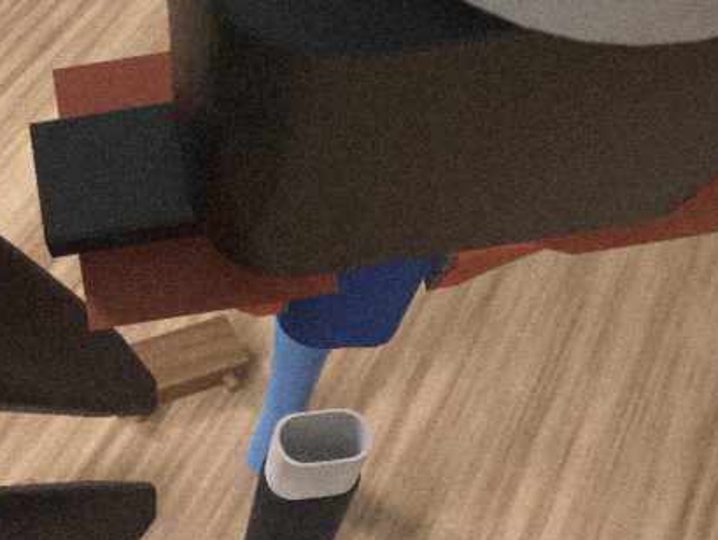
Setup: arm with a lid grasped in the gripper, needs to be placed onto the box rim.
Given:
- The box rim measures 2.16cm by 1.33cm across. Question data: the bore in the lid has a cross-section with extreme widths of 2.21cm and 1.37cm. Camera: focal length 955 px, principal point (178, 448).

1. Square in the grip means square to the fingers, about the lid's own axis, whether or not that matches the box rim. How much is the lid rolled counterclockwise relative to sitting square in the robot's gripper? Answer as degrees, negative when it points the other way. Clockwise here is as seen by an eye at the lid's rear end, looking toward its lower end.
1
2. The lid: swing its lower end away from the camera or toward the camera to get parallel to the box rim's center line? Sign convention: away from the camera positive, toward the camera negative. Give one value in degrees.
8
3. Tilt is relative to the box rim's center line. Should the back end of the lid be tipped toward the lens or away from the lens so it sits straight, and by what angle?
Toward the lens, 8°
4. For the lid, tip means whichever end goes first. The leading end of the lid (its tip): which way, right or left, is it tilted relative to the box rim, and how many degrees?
Left, 4°
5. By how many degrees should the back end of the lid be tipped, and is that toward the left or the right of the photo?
4°, toward the left.
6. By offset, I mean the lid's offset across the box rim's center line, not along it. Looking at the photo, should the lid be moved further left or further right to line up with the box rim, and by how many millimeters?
Further right, 4.9 mm
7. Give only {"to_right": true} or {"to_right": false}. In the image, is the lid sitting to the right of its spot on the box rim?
{"to_right": false}
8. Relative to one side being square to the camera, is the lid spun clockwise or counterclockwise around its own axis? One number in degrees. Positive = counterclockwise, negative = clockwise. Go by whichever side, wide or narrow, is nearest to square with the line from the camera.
31
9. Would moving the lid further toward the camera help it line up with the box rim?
Yes
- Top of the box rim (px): (323, 436)
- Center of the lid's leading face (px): (335, 317)
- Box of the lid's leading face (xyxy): [275, 286, 395, 349]
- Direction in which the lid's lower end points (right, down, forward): [-0.15, 0.55, 0.83]
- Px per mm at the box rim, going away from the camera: 4.0
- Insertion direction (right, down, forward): [-0.03, 0.47, 0.88]
